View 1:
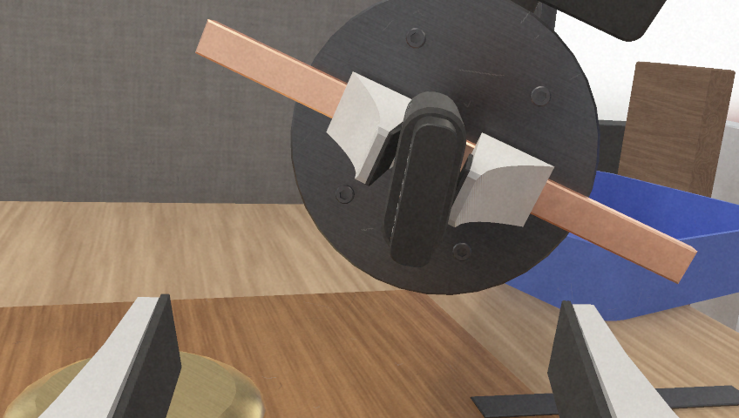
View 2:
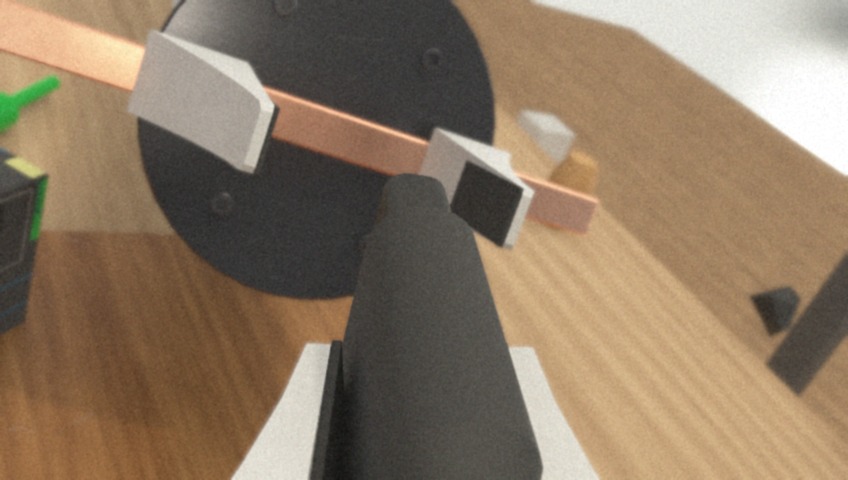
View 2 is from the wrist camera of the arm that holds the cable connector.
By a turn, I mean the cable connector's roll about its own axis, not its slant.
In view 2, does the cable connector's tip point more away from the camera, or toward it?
away
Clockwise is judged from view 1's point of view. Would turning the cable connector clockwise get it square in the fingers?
yes
